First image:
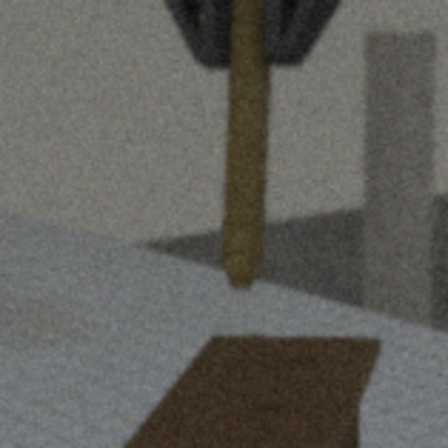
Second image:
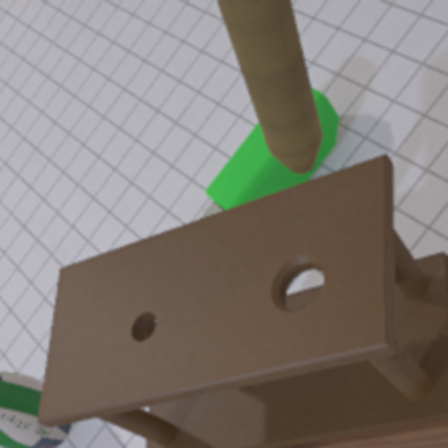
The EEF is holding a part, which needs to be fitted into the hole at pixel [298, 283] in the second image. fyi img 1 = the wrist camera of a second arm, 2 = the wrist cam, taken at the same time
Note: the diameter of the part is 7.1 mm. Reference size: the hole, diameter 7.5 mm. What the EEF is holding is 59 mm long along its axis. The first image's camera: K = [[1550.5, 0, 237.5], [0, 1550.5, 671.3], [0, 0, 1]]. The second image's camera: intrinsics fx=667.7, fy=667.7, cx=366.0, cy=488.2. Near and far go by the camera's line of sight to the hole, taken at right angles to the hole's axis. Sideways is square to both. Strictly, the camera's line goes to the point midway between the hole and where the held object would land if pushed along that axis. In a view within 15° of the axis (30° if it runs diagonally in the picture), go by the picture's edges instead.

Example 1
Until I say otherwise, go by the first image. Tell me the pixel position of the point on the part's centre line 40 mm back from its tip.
(251, 42)
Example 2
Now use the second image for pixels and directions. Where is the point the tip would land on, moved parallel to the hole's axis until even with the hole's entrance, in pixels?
(337, 209)
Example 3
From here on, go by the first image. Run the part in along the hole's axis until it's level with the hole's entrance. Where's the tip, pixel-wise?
(242, 346)
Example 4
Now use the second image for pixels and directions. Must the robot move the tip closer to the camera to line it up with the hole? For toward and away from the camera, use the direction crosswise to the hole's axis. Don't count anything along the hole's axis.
Yes
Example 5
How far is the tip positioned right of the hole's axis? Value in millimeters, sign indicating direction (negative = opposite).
11.0
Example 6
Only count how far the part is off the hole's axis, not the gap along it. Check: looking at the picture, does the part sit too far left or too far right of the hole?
Too far right
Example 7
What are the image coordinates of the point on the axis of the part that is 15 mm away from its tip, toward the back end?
(272, 63)
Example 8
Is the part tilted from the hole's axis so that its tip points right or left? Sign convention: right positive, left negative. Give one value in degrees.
-15
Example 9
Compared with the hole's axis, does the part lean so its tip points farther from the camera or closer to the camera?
Farther
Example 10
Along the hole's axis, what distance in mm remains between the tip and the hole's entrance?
9.9 mm
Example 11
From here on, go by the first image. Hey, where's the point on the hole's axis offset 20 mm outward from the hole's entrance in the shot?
(294, 235)
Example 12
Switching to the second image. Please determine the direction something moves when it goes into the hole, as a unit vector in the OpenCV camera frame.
[0.43, 0.25, 0.87]
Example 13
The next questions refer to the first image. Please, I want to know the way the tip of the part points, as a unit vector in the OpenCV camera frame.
[-0.04, 0.99, 0.14]
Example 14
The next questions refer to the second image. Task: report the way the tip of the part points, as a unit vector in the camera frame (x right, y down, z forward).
[0.12, 0.26, 0.96]
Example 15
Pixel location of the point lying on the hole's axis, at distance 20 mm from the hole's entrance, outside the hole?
(209, 195)
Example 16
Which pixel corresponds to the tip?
(301, 163)
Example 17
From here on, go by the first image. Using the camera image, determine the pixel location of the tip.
(241, 288)
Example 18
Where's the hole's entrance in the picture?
(296, 356)
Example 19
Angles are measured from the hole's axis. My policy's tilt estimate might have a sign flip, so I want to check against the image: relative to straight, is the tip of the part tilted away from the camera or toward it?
The tip is tilted toward the camera.
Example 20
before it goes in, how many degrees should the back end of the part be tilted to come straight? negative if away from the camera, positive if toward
+18°
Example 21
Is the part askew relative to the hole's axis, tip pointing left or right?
Left
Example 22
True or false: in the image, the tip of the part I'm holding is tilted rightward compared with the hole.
False
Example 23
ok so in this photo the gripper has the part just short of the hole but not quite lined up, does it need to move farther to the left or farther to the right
farther to the right
